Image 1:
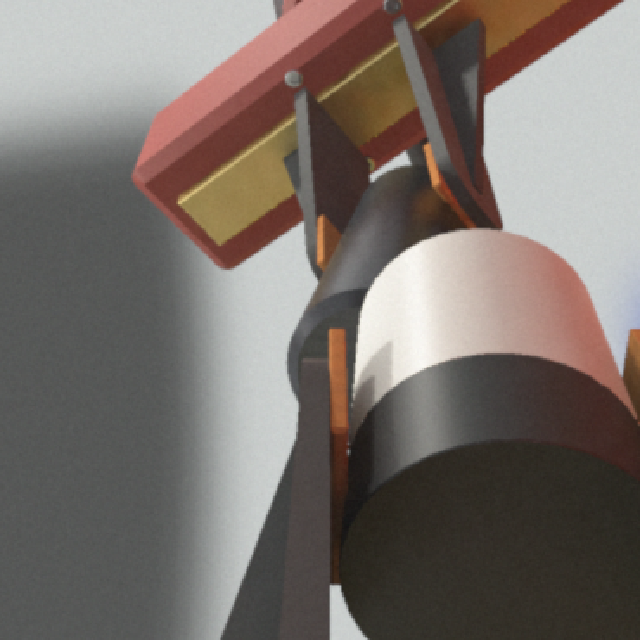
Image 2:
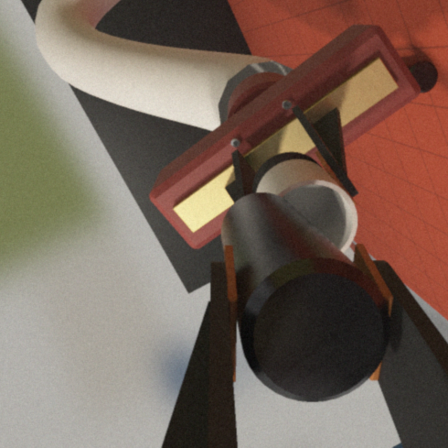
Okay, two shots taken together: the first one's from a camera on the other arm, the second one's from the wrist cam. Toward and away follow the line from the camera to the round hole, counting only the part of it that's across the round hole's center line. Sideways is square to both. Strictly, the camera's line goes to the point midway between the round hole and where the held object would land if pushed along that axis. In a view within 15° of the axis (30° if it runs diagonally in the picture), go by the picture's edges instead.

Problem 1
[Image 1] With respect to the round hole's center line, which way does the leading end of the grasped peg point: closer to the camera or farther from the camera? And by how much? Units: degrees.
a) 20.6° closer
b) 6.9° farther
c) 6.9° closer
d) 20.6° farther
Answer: c
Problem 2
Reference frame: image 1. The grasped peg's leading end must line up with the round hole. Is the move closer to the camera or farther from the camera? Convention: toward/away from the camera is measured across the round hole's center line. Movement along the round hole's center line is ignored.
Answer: closer
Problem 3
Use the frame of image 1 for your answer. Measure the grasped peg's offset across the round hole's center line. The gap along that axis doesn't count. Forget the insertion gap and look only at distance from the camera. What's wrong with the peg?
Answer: Too far from the camera.
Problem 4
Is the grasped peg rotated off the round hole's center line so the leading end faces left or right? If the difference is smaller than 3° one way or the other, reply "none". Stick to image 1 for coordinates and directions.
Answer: left
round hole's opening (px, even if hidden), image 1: (476, 335)
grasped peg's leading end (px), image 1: (371, 377)
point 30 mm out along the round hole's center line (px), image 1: (462, 237)
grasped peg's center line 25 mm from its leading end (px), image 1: (391, 307)
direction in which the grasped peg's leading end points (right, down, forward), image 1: [-0.18, 0.29, -0.94]
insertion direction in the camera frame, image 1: [-0.08, 0.40, -0.91]
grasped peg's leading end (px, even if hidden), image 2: (260, 231)
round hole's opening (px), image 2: (311, 224)
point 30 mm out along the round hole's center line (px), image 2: (335, 265)
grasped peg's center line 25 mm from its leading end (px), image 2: (272, 252)
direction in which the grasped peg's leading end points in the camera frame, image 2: [-0.03, -0.11, 0.99]
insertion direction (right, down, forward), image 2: [-0.02, -0.26, 0.96]
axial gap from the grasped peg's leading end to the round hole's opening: 5 mm
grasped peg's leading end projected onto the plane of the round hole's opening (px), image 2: (259, 225)
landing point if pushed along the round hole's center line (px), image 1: (370, 397)
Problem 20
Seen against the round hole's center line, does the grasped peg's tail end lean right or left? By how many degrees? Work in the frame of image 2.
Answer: 4.2° right
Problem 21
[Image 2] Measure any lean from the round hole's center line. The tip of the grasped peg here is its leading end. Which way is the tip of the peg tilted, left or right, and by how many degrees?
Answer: Left, 4.2 degrees
